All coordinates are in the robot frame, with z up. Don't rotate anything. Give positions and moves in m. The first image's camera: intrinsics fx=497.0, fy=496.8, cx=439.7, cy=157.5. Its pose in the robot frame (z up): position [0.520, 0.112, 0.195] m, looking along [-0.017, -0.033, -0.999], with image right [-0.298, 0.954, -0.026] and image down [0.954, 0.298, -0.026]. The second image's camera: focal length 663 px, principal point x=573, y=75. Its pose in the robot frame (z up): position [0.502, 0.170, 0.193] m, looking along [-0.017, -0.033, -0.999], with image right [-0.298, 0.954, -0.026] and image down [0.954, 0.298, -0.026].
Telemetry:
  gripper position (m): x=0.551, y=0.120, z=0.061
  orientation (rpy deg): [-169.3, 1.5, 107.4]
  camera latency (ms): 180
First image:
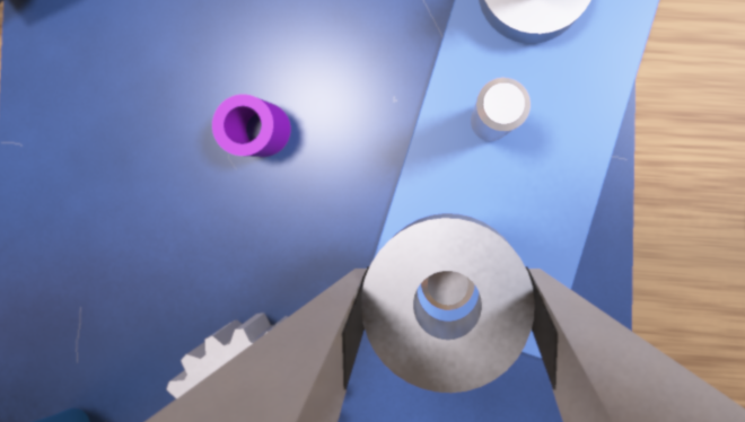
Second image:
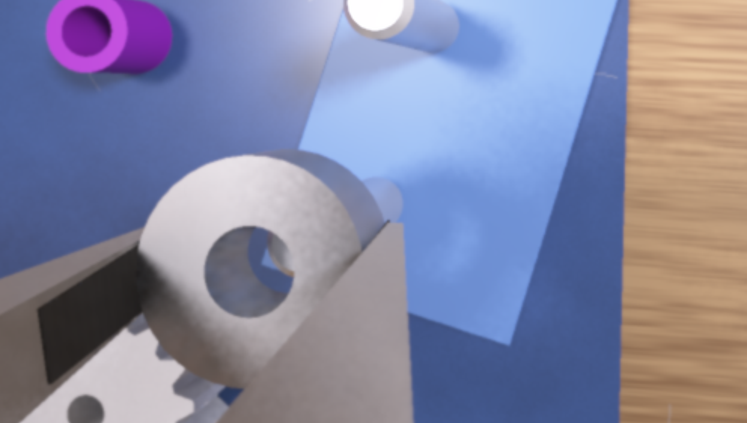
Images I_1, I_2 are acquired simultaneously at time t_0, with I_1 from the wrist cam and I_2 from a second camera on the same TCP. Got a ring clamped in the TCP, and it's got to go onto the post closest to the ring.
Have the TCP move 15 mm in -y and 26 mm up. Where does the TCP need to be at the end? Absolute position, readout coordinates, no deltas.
x=0.551, y=0.105, z=0.087
